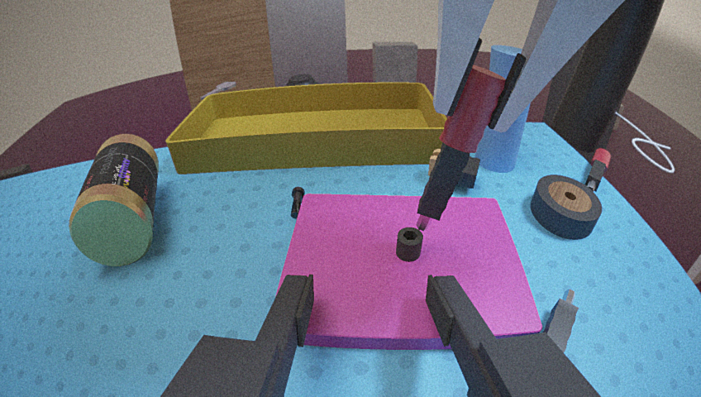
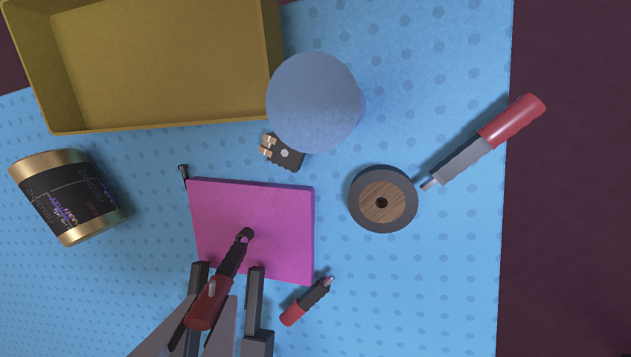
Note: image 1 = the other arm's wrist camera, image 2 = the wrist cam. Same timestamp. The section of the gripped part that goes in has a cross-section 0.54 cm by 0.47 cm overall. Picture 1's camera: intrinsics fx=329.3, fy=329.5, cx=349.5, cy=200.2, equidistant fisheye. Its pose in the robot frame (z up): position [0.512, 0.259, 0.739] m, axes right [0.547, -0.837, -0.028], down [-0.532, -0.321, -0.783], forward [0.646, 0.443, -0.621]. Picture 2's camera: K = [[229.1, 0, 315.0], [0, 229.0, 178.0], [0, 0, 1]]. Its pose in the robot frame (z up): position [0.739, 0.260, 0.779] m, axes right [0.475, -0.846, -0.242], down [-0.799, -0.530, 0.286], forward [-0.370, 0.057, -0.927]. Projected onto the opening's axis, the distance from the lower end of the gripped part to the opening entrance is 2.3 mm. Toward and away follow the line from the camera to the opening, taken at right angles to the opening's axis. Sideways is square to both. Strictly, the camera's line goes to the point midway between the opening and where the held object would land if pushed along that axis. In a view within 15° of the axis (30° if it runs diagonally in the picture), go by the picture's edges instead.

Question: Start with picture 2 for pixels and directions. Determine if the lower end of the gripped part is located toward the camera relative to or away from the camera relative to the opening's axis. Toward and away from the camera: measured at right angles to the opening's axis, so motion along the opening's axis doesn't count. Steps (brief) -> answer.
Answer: Picture 2: tip at (244, 239), opening at (241, 240)
Picture 1: tip at (421, 226), opening at (410, 235)
Let g be the gap along the axis, d the offset away from picture 2's camera, and s the offset downward in picture 2
s ≈ 1.5 mm
In picture 2 it looks -2.2 mm out along the axis: 0.7 g + 0.71 d = -2.2
In picture 1 it looks 4.1 mm out along the axis: 0.72 g - 0.57 d - 0.39 s = 4.1
Solving: g = 2.3 mm, d = -5.3 mm
Answer: toward

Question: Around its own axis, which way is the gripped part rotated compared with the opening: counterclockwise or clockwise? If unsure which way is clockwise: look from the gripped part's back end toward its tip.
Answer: clockwise

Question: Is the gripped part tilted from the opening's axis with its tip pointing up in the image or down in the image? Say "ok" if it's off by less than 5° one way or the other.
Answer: up

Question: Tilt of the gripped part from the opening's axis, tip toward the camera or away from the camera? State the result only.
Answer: away
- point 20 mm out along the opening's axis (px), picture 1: (415, 197)
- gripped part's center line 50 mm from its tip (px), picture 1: (466, 124)
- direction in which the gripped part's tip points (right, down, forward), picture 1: [-0.18, 0.74, 0.65]
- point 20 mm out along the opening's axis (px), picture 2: (225, 255)
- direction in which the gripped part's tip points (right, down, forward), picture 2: [0.03, -0.33, 0.94]
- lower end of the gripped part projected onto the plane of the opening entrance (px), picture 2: (246, 237)
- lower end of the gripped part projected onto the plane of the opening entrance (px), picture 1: (420, 230)
